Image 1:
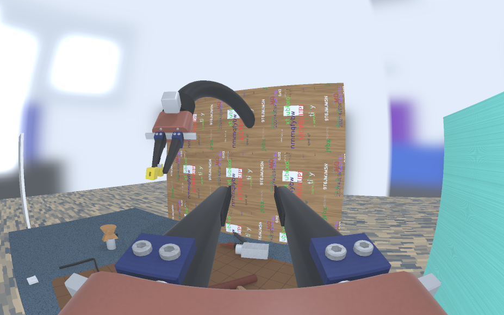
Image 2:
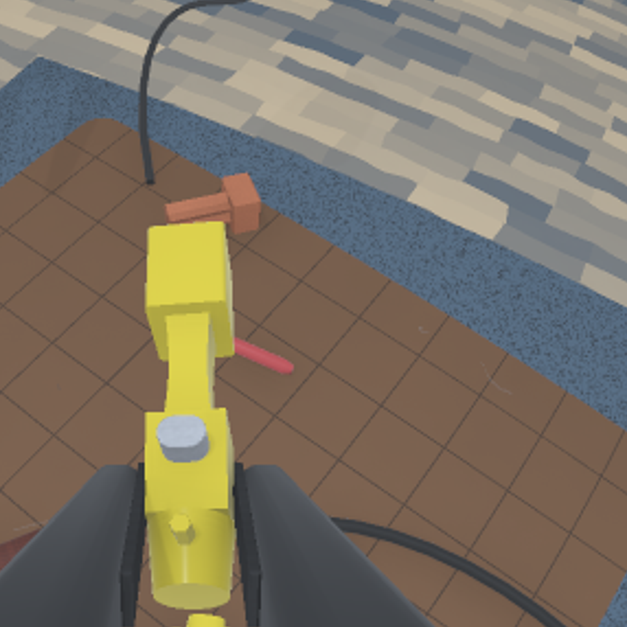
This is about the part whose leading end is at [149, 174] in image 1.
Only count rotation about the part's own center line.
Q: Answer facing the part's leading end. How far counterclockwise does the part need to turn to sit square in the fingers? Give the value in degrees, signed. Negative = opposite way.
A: +7

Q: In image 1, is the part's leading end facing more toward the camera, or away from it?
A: toward

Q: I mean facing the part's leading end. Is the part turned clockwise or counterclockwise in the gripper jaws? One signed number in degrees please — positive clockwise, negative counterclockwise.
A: +7
